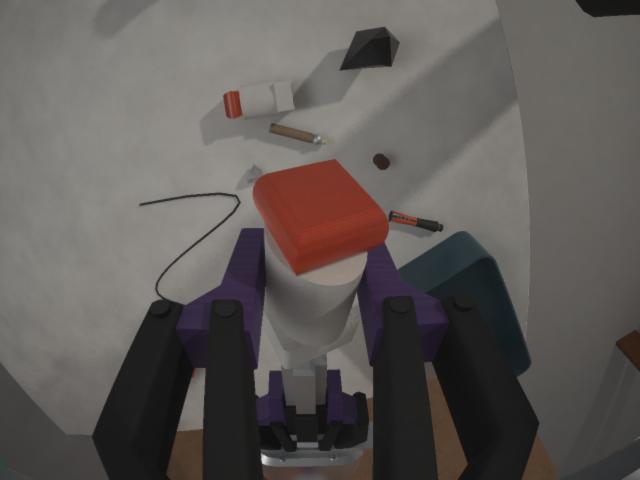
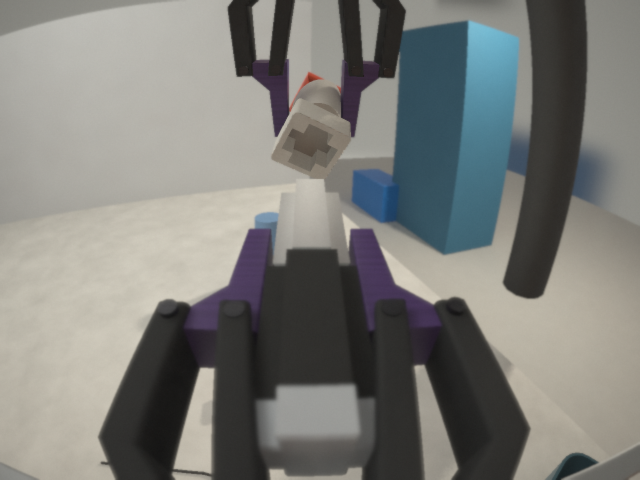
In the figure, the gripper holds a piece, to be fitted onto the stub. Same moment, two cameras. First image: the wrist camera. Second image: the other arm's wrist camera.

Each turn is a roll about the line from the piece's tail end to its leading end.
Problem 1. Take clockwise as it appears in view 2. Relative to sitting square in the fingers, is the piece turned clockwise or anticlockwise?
Clockwise
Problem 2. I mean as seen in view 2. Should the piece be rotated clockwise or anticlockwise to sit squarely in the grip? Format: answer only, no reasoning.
Anticlockwise
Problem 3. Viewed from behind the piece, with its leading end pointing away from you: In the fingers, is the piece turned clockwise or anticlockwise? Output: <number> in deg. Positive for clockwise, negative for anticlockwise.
-26
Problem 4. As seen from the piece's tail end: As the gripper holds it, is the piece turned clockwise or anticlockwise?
Anticlockwise
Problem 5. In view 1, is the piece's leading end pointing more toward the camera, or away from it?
Away
